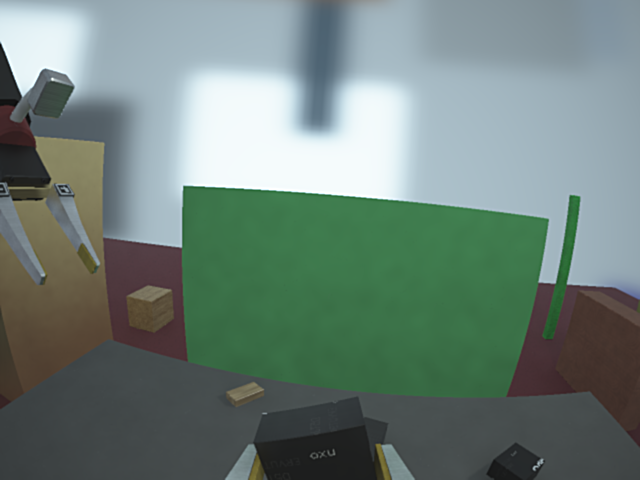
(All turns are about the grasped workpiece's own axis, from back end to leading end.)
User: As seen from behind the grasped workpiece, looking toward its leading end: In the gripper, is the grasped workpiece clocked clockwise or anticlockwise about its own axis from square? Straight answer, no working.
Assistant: Anticlockwise
